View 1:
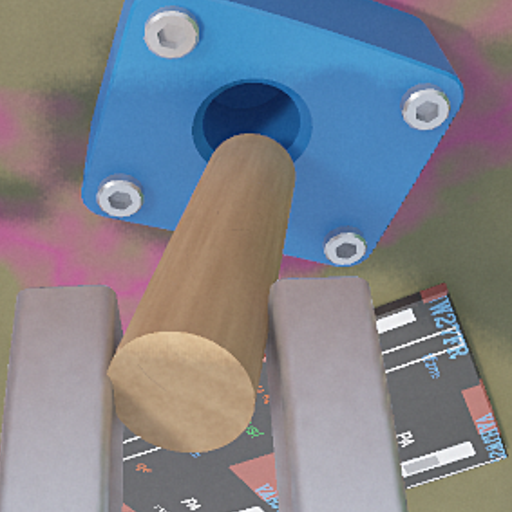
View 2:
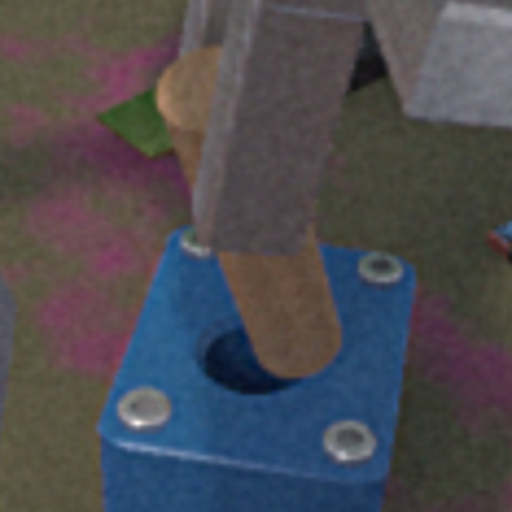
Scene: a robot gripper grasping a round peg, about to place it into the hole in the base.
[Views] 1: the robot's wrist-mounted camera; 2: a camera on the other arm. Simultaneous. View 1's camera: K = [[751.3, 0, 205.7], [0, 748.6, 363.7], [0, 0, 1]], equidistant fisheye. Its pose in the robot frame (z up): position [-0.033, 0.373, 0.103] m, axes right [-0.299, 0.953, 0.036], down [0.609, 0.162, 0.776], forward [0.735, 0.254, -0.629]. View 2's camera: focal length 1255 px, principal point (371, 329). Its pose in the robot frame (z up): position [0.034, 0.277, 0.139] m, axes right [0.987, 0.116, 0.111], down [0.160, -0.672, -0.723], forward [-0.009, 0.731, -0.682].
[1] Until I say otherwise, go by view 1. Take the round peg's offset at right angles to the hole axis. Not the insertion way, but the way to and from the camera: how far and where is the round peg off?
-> 5.9 mm too far from the camera
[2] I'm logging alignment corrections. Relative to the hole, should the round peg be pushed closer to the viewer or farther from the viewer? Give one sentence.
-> It should be pushed closer to the viewer.
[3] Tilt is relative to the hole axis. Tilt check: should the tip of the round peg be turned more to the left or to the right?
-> left
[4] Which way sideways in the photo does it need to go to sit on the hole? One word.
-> right
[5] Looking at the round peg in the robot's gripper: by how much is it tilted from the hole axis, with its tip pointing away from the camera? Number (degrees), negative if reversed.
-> 18
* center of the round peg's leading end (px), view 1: (251, 175)
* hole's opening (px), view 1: (252, 130)
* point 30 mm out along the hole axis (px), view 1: (275, 288)
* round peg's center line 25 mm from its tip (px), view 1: (225, 255)
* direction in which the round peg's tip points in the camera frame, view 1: [0.17, -0.56, 0.81]
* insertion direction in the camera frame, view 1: [-0.04, -0.78, 0.63]
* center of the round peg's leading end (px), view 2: (298, 339)
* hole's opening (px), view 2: (253, 352)
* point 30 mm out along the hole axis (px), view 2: (265, 177)
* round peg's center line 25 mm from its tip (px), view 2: (261, 231)
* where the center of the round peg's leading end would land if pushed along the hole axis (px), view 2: (297, 350)
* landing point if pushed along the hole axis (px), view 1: (250, 165)
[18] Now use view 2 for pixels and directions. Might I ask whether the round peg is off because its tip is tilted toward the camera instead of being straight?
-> No
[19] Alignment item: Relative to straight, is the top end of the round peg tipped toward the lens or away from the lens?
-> The top end is tipped 15° toward the lens.
